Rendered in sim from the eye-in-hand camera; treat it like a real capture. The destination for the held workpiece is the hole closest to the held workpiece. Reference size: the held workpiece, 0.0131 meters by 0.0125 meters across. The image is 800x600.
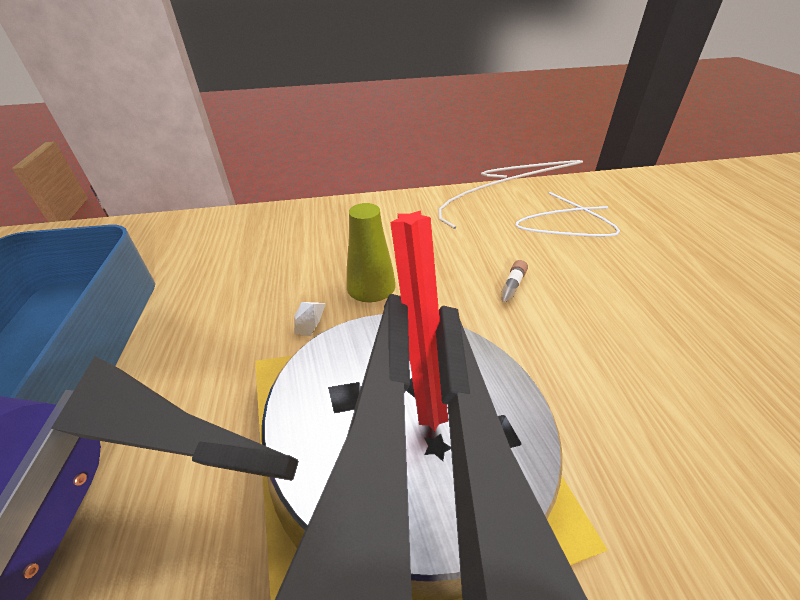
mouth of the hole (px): x=437, y=446
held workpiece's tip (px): x=433, y=419
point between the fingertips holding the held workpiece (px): x=421, y=307
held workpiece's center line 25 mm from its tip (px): x=428, y=377
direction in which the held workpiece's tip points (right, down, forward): [0.12, 0.85, 0.51]
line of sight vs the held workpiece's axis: 43°
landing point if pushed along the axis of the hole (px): x=431, y=426
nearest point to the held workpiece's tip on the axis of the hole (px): x=439, y=440
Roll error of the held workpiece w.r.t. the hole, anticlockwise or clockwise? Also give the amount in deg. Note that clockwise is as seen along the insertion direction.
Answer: clockwise, 16°
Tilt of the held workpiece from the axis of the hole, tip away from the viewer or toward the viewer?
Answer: toward
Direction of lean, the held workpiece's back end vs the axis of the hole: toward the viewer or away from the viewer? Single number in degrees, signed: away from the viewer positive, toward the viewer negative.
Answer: 3
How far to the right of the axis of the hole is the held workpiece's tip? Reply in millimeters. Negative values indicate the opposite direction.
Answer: -5.1
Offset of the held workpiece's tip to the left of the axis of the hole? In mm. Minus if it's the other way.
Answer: 5.1
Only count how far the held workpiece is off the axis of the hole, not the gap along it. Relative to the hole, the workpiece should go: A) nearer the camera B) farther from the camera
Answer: A
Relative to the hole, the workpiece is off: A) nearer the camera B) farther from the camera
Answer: B
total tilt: 16°
